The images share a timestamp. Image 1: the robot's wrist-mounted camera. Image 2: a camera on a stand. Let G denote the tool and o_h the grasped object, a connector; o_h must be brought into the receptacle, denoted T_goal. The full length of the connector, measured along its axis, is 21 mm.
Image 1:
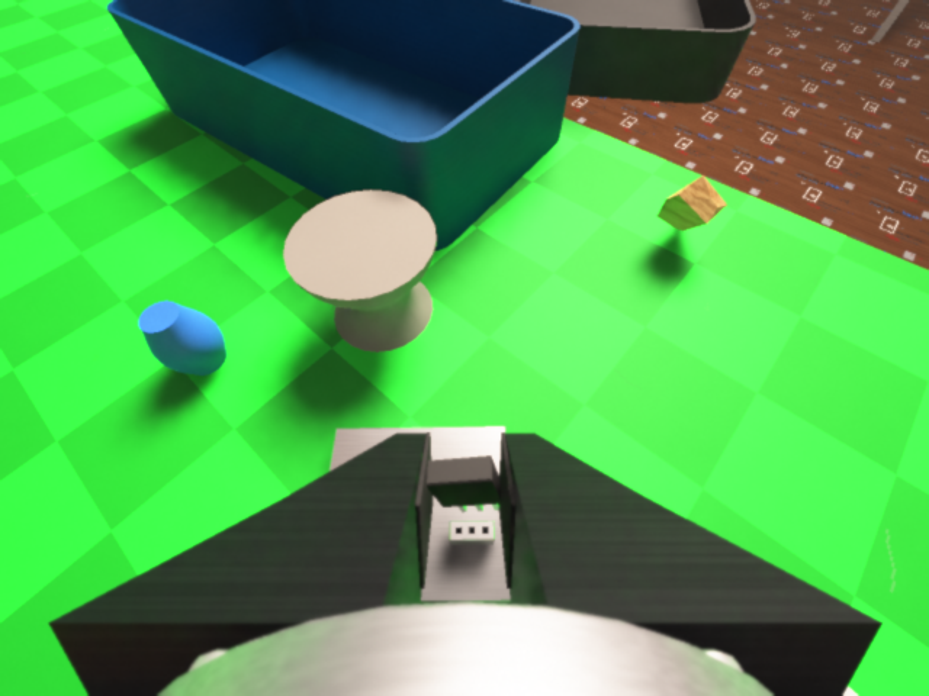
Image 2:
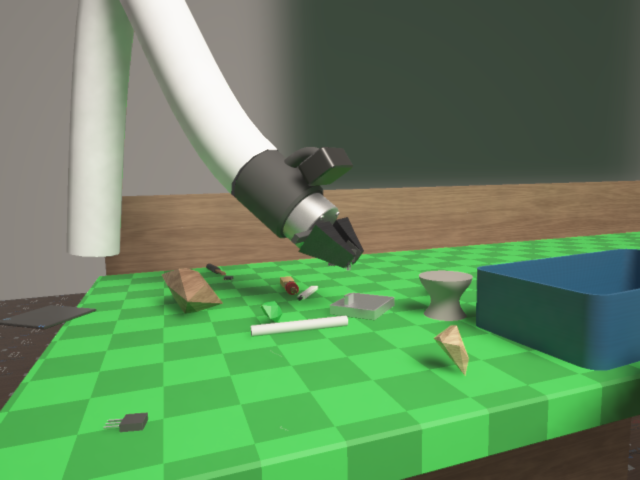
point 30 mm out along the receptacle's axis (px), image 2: (348, 264)
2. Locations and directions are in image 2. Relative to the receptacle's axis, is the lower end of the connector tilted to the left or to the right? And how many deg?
11° left
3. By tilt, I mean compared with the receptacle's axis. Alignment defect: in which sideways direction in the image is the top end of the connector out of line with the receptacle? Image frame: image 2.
Right
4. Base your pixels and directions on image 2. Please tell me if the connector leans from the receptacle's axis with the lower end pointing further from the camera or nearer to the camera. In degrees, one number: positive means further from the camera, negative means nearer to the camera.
-6
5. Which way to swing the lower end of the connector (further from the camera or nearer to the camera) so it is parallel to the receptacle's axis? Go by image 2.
further
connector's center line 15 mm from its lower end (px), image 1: (465, 483)
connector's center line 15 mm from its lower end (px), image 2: (351, 255)
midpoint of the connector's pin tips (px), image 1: (480, 508)
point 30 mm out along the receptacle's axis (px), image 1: (470, 510)
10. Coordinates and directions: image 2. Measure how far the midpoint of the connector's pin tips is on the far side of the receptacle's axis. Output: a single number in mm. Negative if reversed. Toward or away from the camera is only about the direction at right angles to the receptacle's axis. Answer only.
-2
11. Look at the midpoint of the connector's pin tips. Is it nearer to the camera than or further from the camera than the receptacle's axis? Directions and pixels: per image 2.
nearer
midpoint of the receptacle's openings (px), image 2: (348, 294)
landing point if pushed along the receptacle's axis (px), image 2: (348, 294)
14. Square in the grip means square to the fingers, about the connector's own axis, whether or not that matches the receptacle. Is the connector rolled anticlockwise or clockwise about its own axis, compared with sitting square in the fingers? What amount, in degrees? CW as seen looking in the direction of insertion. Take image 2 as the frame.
0°
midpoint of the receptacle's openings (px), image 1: (472, 530)
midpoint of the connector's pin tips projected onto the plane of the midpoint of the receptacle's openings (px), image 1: (480, 525)
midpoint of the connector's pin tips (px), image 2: (348, 270)
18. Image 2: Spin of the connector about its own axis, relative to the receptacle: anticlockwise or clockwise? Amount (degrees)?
0°
